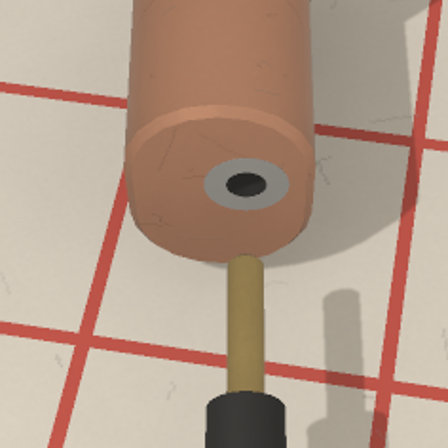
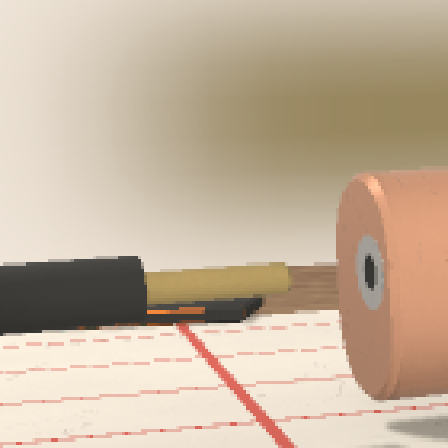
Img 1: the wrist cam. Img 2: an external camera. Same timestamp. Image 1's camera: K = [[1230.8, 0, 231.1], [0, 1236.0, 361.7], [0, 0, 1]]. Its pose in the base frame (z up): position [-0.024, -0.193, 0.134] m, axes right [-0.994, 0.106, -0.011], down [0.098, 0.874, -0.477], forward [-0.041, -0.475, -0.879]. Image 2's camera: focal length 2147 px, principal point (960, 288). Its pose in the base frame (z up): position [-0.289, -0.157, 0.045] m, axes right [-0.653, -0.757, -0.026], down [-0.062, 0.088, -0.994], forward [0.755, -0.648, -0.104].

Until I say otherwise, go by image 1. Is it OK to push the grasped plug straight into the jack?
Yes. It's lined up and straight, so guide it straight in.
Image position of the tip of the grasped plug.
(245, 261)
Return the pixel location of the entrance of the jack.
(246, 184)
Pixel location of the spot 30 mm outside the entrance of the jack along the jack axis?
(247, 424)
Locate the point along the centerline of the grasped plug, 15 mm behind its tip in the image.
(245, 383)
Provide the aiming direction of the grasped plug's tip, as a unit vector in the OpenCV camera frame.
[0.00, -0.88, 0.48]
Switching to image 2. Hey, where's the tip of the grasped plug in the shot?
(288, 277)
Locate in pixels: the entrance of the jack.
(370, 272)
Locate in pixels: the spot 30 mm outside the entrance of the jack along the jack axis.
(124, 291)
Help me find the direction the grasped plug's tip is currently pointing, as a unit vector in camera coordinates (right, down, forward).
[0.82, -0.08, 0.56]
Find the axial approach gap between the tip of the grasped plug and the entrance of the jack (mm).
10.3
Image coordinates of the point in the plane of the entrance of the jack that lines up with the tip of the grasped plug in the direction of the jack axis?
(369, 271)
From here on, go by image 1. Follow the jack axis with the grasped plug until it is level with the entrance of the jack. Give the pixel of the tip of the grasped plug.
(245, 184)
